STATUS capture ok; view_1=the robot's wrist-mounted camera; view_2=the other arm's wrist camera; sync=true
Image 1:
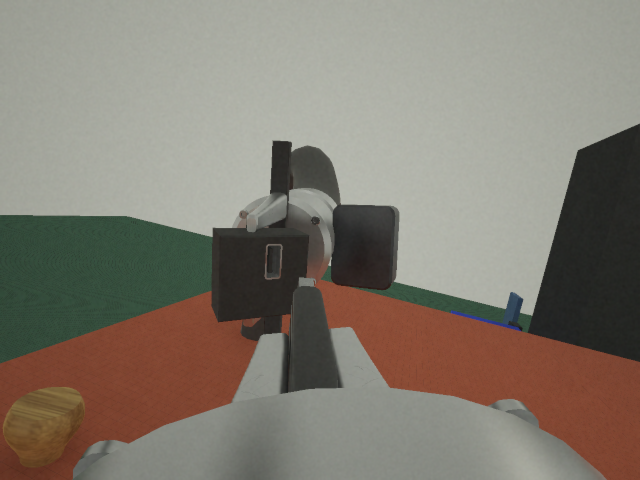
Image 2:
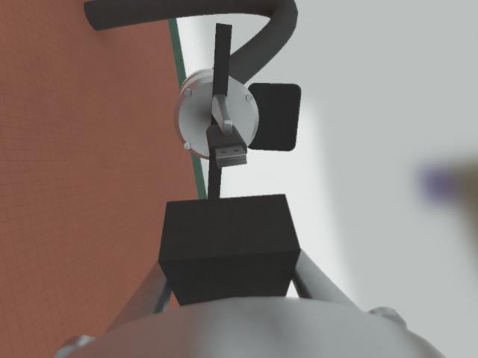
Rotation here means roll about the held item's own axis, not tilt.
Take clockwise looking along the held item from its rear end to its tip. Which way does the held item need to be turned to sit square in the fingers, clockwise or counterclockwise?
counterclockwise
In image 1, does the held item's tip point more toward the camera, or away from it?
away
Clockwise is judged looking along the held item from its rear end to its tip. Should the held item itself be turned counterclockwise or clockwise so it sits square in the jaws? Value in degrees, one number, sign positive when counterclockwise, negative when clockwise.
+10
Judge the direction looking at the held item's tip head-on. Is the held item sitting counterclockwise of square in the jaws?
yes
